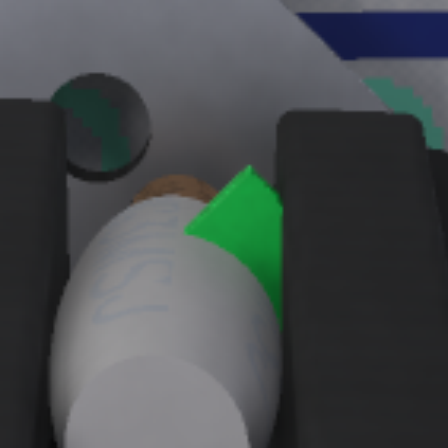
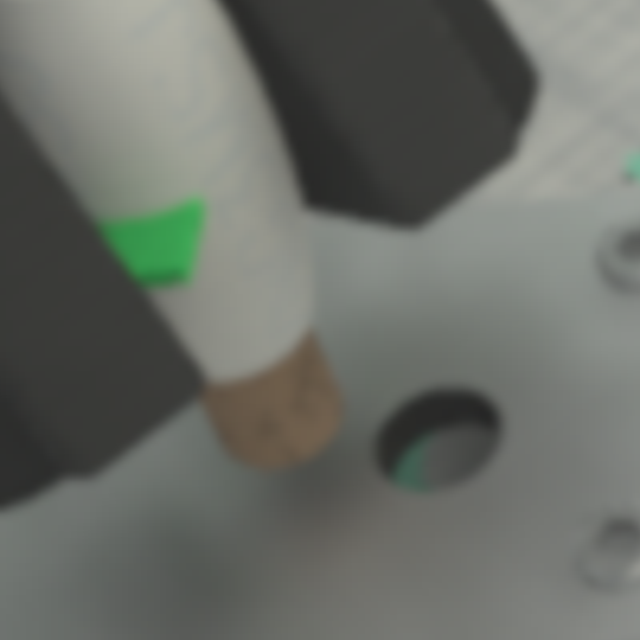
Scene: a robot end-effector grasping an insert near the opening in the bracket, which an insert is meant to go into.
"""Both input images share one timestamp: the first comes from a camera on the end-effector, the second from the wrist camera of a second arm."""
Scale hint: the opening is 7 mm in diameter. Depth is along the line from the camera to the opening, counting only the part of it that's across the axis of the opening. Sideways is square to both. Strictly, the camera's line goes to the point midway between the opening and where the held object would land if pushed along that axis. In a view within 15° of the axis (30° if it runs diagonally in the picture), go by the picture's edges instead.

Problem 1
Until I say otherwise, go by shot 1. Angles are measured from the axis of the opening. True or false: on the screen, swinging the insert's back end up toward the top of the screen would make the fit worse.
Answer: False
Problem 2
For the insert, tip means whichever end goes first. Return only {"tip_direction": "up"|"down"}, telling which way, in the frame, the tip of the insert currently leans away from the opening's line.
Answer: {"tip_direction": "up"}
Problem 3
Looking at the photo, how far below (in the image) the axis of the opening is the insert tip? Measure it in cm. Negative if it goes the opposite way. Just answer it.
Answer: 0.56
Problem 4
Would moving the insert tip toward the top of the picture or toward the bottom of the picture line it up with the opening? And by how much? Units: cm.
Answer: 0.56 cm up
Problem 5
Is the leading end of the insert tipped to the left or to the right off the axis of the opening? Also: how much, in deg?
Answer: 2° right
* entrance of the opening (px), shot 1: (96, 127)
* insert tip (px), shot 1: (179, 227)
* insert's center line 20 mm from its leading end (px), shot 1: (168, 336)
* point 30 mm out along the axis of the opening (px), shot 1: (65, 245)
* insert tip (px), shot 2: (283, 422)
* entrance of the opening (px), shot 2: (438, 438)
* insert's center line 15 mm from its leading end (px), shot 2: (190, 227)
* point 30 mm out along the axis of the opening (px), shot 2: (264, 44)
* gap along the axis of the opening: 0.24 cm
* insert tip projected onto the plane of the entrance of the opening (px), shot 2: (296, 449)
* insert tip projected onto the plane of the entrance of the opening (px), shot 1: (179, 217)
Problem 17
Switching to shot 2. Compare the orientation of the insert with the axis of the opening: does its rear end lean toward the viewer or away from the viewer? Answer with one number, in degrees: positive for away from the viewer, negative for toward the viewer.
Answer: 2
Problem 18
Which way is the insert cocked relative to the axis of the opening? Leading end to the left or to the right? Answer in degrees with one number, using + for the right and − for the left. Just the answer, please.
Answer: -1
